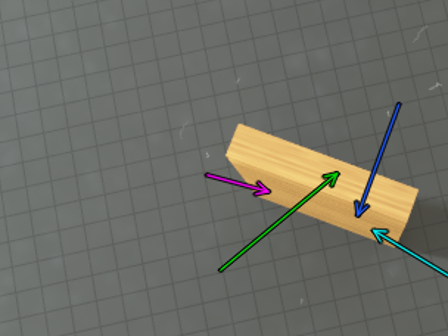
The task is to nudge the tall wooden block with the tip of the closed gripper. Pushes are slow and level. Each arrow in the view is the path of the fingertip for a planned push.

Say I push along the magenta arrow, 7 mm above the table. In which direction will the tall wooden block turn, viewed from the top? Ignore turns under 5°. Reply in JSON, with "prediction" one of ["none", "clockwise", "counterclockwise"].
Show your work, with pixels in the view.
The push goes from (206, 174) to (268, 191).
In the view, it goes mostly right.
The center of mass is at (326, 193). Projected to the push's height, it's at (330, 207).
The push's line passes through the center of mass.
Pushing right, through the center of mass, slides it with almost no turn.
Answer: {"prediction": "none"}
